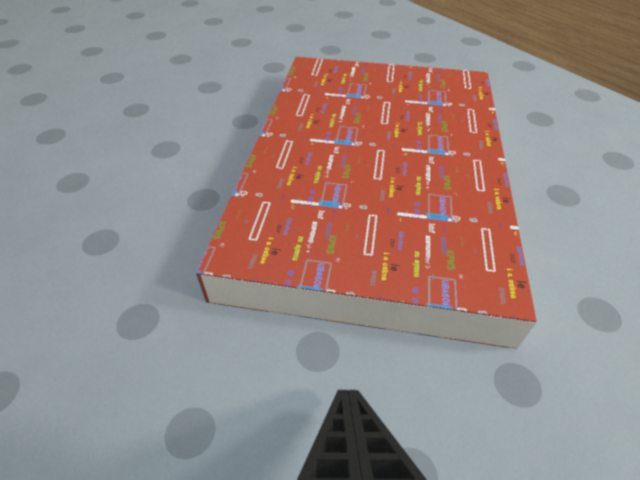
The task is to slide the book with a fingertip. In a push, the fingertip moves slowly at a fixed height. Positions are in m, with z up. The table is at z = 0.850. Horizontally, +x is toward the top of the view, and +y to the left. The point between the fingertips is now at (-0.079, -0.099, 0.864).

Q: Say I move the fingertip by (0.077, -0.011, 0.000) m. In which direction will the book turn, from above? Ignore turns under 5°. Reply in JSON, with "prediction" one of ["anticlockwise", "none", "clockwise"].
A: {"prediction": "none"}
